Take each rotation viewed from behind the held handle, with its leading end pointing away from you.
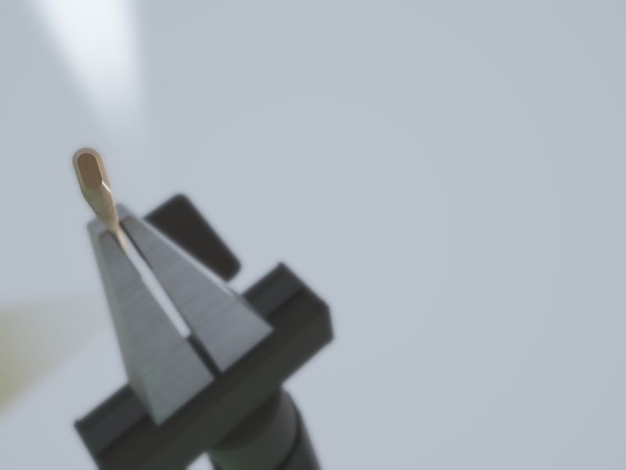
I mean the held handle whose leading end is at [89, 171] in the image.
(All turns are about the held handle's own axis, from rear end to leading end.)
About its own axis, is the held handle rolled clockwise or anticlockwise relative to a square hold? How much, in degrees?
19.3° anticlockwise
